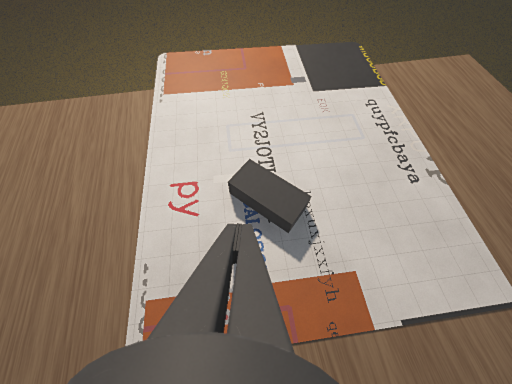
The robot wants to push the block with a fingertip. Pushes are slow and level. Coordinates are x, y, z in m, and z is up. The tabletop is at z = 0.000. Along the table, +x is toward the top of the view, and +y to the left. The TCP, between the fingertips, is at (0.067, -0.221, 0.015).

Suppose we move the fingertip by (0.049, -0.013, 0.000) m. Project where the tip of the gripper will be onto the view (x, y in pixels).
(256, 173)

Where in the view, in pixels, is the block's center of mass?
(268, 194)

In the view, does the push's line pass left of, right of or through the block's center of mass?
Left of it

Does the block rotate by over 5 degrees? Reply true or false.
true

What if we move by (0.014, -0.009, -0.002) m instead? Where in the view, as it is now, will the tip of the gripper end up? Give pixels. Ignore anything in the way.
(251, 212)

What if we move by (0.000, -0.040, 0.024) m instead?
(299, 216)

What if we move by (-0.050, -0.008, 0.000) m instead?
(249, 304)

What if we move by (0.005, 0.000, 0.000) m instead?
(239, 222)

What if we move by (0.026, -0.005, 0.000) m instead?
(247, 197)
